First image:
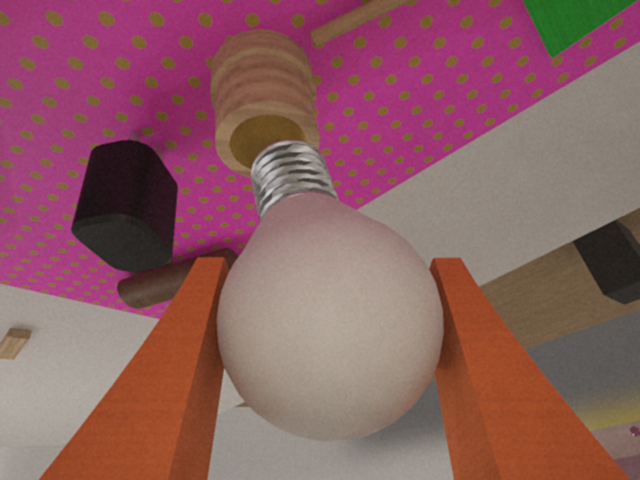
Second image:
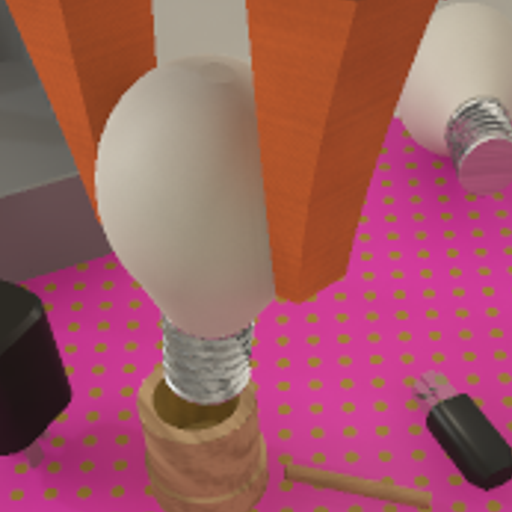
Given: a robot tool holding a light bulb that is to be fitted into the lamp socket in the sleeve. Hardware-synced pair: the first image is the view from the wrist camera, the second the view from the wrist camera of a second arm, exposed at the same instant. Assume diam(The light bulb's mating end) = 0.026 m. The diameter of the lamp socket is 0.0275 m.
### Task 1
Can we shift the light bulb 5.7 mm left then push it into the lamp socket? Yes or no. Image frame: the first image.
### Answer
No. Swing the light bulb's rear end 6 degrees left and 6 degrees away from the camera, pivoting on its leading end. Then make that move, and push it straight in.
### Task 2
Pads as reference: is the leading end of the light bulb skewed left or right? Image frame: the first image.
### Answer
left
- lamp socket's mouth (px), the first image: (268, 145)
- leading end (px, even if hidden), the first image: (287, 168)
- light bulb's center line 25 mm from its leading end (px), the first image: (302, 222)
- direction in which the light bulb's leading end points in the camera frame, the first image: [-0.23, -0.76, 0.61]
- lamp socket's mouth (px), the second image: (196, 396)
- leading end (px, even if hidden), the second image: (206, 374)
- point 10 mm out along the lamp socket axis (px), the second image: (192, 372)
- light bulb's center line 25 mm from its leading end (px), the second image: (208, 306)
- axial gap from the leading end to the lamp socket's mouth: 12.4 mm
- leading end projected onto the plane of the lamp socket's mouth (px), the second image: (210, 404)
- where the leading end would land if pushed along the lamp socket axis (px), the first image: (284, 143)
